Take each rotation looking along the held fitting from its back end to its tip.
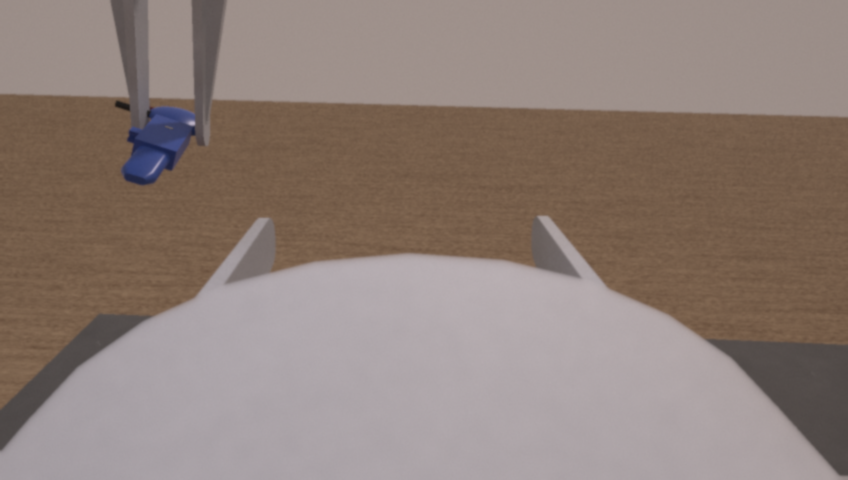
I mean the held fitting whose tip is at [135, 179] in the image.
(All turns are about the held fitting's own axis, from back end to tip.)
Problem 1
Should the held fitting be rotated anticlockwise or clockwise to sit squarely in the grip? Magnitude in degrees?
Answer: 17° clockwise

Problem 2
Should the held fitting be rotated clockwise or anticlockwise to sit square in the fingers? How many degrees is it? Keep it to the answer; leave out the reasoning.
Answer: 17° clockwise
